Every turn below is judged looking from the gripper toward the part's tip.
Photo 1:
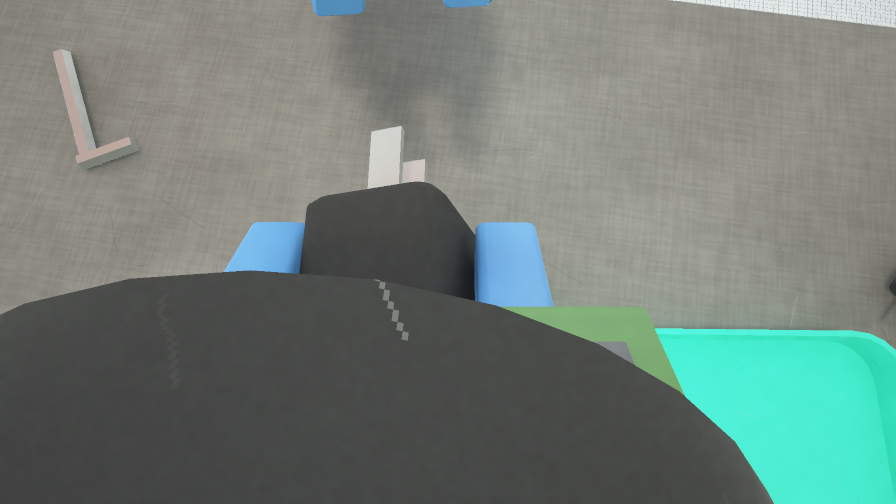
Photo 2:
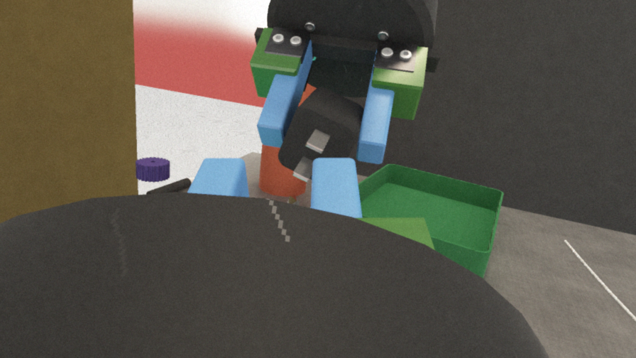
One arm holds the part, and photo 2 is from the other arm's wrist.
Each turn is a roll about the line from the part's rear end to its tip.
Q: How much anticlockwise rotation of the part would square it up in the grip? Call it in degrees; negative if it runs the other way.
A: -18
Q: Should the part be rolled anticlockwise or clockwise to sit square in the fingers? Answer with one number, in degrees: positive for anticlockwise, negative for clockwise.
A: -18
